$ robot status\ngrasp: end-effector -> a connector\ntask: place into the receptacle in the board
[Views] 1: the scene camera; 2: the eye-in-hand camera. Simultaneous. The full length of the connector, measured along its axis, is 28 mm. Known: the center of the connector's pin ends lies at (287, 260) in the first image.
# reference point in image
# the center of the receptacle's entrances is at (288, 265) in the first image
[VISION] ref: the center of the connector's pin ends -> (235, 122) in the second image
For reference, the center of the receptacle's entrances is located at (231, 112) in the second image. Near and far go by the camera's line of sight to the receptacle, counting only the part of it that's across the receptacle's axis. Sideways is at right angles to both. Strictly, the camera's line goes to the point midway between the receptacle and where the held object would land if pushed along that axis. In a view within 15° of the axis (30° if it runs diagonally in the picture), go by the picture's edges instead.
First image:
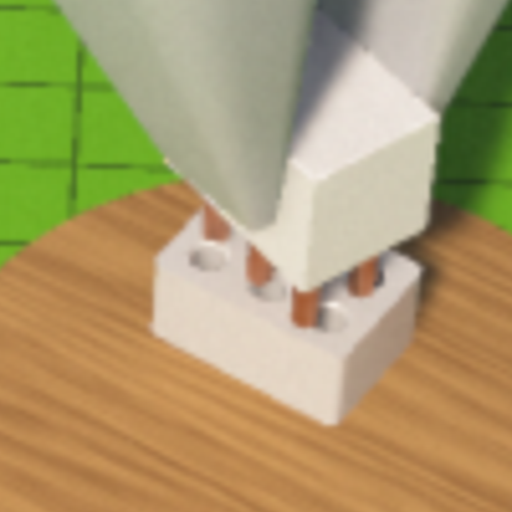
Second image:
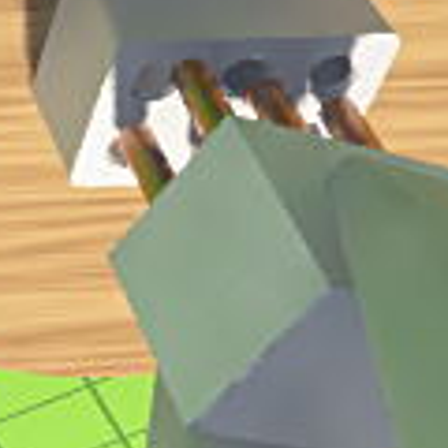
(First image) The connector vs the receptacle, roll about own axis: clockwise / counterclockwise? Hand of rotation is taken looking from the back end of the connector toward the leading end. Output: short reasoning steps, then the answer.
Across its leading end, its midline runs from (251, 279) to (323, 241)
Matched to the receptacle, that would run from (262, 287) to (312, 234)
So it's rolled about 19° clockwise
Final answer: clockwise
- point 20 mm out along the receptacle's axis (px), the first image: (299, 138)
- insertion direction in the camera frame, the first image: [0.00, 0.63, 0.77]
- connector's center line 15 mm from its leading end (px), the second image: (312, 254)
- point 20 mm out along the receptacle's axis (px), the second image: (336, 291)
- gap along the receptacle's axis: 1.0 mm
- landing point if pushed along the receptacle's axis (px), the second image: (230, 114)
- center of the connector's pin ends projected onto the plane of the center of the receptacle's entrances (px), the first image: (287, 266)
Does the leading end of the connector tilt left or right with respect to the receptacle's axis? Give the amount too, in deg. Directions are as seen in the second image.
0°
